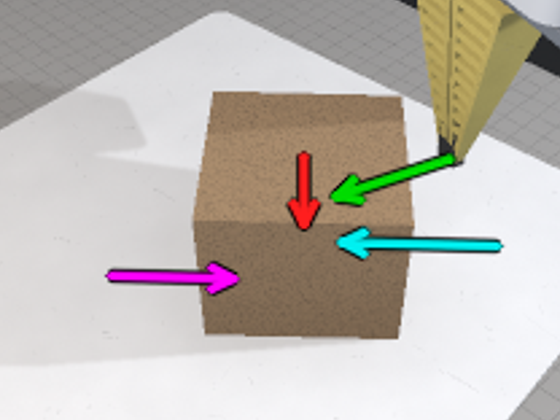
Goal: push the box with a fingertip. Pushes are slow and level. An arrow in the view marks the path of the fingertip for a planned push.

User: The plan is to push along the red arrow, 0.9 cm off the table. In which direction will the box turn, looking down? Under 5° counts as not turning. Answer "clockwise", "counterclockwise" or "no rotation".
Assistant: no rotation
